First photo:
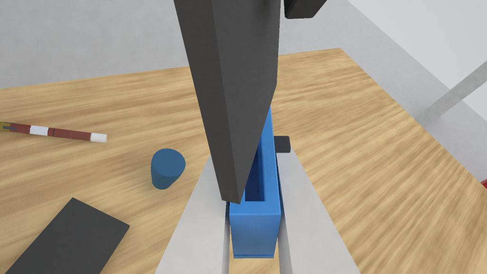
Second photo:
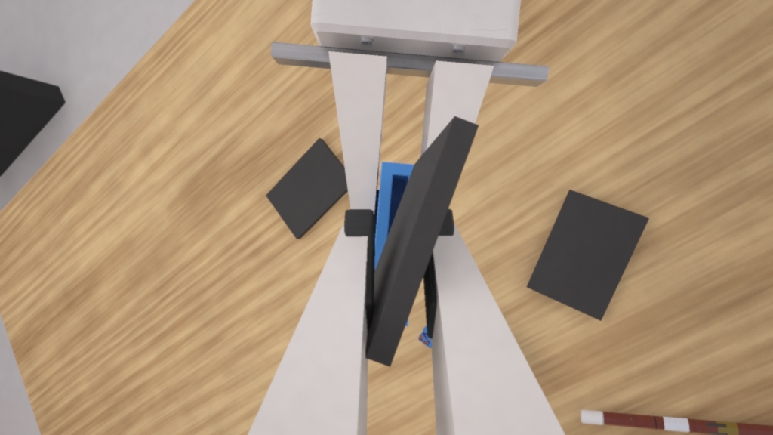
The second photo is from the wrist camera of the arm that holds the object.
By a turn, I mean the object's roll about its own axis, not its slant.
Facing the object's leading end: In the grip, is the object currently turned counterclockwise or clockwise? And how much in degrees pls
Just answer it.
Counterclockwise, 21°
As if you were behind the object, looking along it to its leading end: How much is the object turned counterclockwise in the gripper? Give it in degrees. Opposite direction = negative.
-21
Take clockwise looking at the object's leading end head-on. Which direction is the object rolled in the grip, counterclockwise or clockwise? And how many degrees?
Counterclockwise, 21°
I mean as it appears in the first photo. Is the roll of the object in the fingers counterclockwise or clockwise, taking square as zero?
Clockwise
